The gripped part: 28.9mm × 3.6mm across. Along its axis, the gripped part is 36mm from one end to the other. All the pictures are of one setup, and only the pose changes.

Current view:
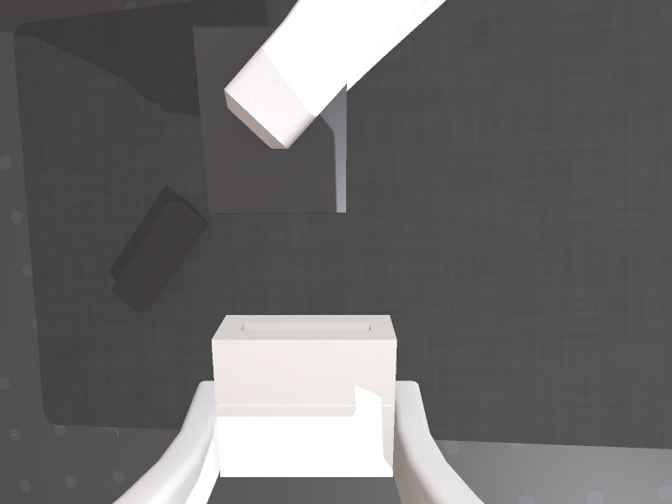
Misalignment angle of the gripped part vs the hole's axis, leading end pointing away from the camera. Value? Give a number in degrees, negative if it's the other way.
+5

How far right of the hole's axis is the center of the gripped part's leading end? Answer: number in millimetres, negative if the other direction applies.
-6

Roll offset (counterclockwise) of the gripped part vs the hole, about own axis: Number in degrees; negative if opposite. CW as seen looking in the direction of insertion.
+2

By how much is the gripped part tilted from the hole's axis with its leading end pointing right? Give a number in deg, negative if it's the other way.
+1

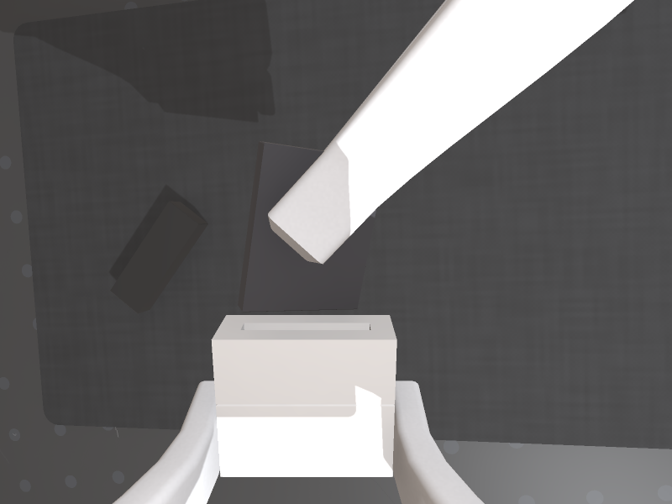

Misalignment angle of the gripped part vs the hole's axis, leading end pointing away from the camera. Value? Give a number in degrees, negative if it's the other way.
+1

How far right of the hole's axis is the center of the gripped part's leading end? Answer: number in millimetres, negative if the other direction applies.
-1

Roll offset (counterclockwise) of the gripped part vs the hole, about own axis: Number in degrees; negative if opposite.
+27

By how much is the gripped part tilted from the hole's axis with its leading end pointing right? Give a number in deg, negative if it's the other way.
-10

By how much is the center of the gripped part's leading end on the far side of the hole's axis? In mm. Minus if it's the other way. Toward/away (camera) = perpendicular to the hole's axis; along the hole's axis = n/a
+3

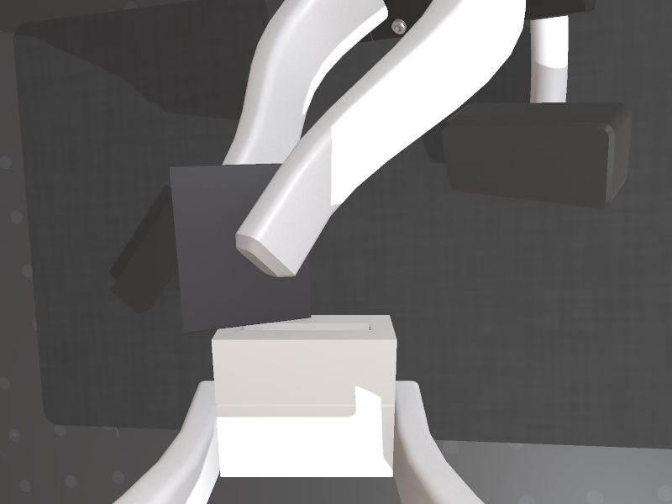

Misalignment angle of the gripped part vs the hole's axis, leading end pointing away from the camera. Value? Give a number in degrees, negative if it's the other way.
-4

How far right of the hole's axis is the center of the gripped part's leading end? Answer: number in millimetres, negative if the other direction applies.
-13

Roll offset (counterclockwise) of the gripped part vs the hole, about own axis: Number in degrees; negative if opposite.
+17

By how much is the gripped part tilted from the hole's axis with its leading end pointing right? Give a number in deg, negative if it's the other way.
+1

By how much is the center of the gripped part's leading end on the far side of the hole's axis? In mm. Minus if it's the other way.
+3

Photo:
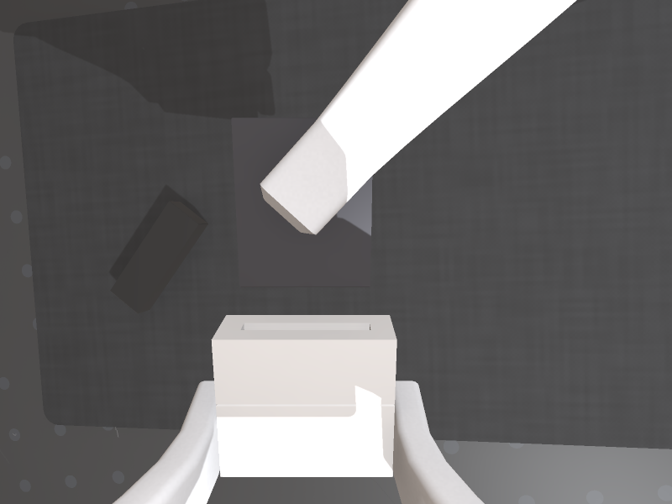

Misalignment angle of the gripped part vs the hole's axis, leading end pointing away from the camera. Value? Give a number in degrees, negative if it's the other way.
0

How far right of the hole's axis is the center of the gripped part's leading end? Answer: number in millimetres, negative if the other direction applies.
0

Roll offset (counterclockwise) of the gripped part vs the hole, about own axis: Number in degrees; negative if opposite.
0

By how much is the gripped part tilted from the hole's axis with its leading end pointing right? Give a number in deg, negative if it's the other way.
0

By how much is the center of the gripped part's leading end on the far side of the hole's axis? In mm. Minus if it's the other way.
0

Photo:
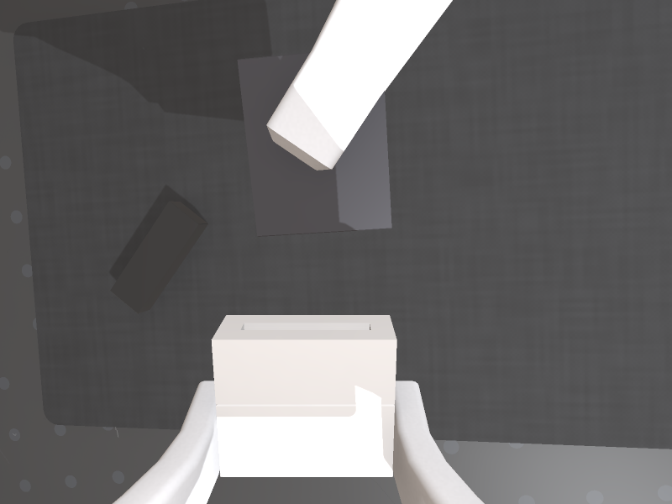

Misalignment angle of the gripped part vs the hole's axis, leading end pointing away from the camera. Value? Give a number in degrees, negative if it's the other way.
-2

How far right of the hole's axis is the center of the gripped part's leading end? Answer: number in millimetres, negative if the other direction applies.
+4

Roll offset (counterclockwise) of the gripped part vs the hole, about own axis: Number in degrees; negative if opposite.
-5

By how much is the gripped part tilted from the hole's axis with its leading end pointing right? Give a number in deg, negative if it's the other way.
+4

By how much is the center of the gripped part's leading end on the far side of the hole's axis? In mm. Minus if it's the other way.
-1

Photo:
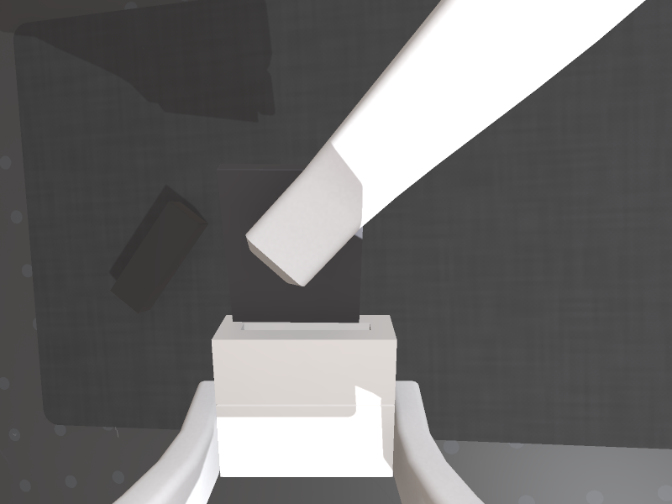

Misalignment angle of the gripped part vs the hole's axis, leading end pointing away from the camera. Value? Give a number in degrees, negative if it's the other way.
+13

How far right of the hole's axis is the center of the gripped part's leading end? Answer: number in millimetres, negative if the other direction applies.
-2

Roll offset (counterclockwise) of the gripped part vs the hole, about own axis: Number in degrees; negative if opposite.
0

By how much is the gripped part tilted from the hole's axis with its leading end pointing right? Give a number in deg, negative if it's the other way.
0

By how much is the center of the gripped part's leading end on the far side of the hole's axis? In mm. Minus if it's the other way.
+2

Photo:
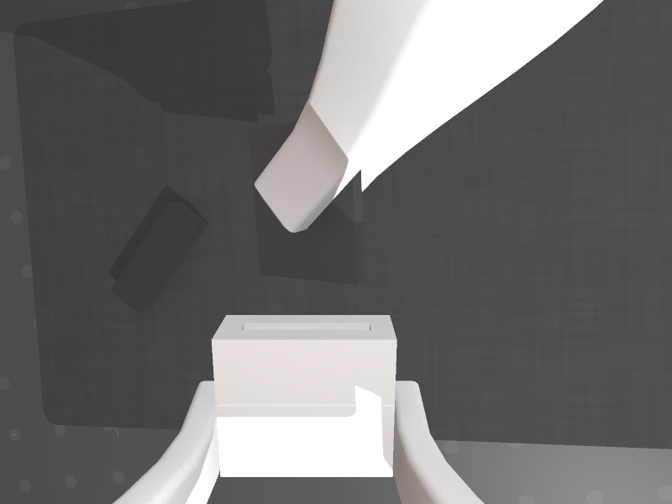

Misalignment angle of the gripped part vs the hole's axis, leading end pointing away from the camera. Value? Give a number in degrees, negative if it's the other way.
-4

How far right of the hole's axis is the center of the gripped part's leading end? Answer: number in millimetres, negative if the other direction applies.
+1

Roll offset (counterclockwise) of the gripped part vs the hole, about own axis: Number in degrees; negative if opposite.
-34

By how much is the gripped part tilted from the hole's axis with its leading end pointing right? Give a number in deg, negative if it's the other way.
+3

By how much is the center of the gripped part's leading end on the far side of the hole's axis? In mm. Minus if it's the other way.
+7

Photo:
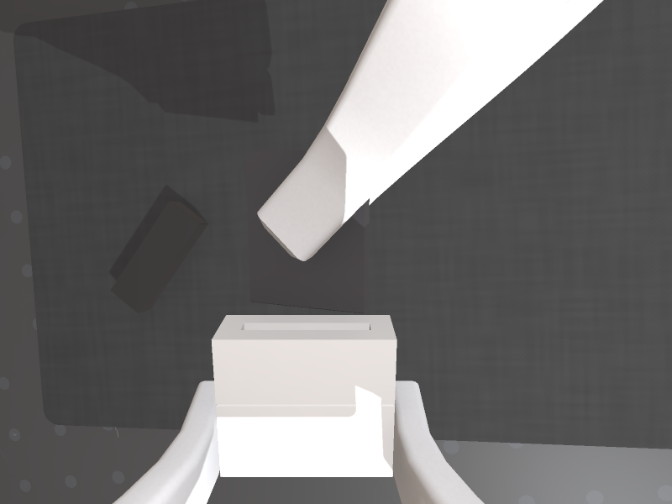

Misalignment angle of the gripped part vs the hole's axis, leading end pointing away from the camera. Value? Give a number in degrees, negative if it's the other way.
-4

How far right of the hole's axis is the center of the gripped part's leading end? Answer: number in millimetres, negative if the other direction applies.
0

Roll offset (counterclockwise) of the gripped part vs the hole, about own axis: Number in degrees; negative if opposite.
-20

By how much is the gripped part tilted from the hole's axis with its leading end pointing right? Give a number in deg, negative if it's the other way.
0

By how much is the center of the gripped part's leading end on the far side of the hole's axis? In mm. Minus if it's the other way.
+5
